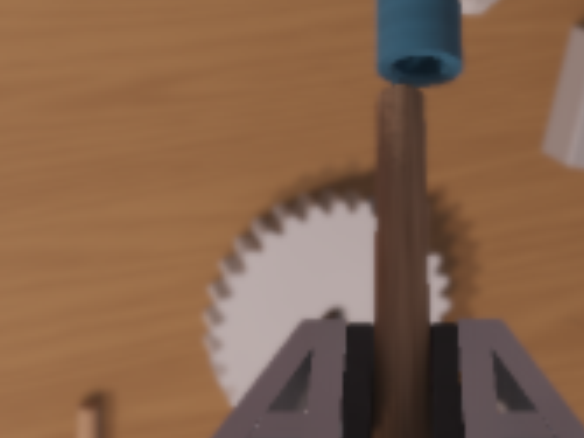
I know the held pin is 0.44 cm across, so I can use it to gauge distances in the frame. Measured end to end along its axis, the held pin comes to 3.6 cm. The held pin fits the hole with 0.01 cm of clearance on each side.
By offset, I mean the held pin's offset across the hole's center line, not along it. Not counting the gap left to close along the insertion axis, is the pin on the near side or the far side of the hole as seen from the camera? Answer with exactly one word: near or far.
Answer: far

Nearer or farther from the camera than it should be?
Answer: farther

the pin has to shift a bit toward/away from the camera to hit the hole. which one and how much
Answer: toward, 1 mm

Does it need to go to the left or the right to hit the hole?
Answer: right

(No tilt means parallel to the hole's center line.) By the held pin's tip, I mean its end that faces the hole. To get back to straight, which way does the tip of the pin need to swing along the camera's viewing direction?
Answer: Toward the camera

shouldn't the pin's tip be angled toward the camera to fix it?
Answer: yes
